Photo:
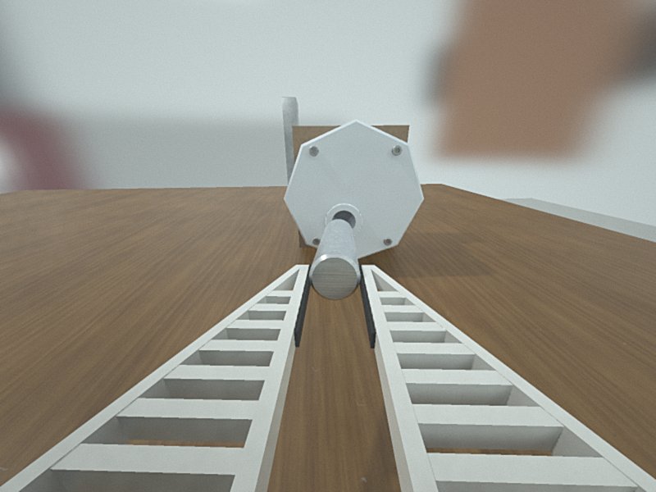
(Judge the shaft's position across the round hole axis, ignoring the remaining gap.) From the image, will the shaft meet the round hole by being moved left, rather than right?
No
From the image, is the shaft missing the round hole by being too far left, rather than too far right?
Yes
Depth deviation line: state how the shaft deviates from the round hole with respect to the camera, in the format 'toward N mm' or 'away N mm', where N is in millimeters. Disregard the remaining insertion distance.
toward 1.8 mm
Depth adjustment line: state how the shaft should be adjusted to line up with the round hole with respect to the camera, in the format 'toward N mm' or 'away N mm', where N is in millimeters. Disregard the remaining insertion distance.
away 1.8 mm
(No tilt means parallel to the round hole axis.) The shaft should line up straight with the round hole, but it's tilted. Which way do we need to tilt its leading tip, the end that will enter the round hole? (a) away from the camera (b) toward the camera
b
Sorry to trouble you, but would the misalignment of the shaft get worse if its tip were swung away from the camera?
Yes
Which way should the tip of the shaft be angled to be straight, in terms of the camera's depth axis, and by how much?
Toward the camera, 7°
